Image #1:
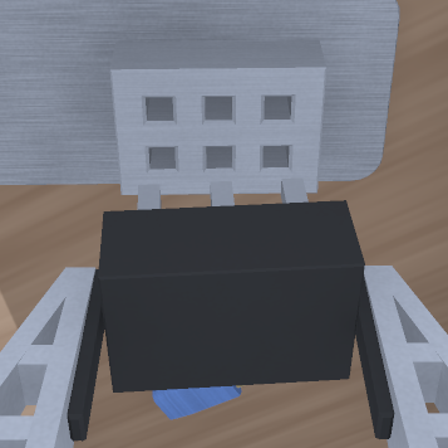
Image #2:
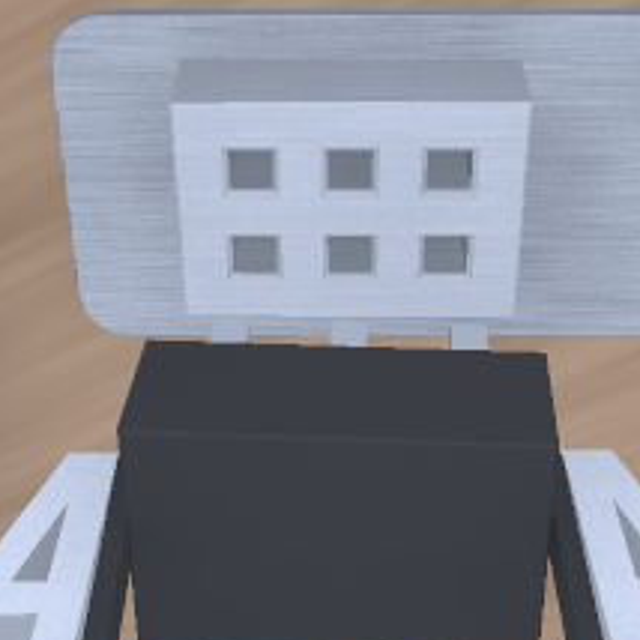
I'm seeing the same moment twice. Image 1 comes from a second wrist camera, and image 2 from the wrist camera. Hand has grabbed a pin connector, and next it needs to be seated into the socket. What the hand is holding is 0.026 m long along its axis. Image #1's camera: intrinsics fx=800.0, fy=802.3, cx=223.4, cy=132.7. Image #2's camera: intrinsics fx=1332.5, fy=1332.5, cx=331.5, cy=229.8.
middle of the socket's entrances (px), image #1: (218, 135)
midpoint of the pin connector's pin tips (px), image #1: (221, 216)
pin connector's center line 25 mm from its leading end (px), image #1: (232, 328)
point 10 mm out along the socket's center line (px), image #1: (219, 163)
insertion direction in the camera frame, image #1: [-0.02, -0.54, 0.84]
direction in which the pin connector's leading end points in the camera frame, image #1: [-0.07, -0.57, 0.82]
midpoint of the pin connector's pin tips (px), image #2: (350, 383)
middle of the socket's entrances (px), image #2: (350, 216)
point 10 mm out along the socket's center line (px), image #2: (350, 260)
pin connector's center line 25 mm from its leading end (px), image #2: (336, 547)
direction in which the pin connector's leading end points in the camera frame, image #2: [0.06, -0.48, 0.88]
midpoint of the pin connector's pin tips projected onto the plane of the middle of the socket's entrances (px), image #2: (349, 234)
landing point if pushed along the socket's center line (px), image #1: (219, 124)
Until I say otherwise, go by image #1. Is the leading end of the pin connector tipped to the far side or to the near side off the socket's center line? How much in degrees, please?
near side, 3°
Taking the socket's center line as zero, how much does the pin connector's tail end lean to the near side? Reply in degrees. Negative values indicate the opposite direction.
-3
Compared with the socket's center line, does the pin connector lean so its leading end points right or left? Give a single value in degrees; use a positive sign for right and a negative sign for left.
-3
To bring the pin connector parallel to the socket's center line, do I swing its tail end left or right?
left
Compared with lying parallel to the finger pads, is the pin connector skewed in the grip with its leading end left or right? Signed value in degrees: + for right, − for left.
-4
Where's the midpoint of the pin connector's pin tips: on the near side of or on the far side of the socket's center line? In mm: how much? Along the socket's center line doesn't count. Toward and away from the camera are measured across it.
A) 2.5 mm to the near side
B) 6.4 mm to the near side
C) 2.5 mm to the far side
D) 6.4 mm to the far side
A
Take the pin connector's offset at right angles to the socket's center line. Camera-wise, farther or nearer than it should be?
Nearer
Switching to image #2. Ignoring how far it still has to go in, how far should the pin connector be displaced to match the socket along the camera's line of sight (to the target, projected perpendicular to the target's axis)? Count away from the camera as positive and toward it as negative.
-2.5 mm
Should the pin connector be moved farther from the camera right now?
No
